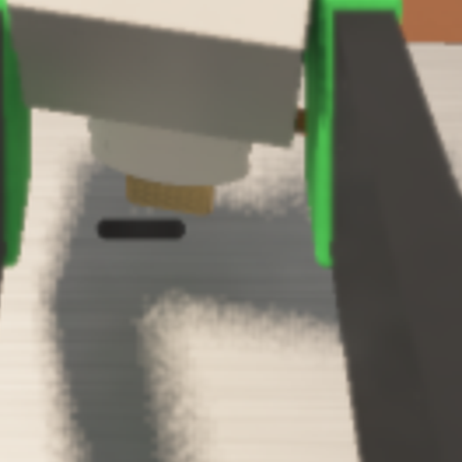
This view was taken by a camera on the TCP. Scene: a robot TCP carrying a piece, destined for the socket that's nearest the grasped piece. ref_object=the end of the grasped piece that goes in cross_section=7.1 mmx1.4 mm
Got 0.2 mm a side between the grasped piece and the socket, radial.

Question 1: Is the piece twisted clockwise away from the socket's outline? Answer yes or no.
Yes

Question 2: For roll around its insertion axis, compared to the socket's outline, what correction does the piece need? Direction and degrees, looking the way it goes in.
Counterclockwise 9°

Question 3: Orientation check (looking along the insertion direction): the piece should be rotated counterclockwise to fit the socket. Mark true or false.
True

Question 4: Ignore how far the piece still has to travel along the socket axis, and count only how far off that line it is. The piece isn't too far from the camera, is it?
No, it isn't.

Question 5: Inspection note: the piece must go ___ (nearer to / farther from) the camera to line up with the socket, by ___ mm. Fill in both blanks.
Farther from, 1.1 mm

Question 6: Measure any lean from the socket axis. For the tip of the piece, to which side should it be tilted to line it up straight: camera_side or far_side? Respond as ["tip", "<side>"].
["tip", "far_side"]

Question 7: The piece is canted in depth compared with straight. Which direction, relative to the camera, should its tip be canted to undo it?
Away from the camera

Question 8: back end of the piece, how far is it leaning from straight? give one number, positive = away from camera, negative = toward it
+2°

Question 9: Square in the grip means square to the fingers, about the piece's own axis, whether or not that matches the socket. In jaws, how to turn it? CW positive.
-10°

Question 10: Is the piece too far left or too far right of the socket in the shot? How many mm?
Right, 2.4 mm

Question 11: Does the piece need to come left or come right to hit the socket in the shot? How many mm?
Left, 2.4 mm

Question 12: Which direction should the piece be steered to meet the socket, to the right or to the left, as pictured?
It should be steered to the left.
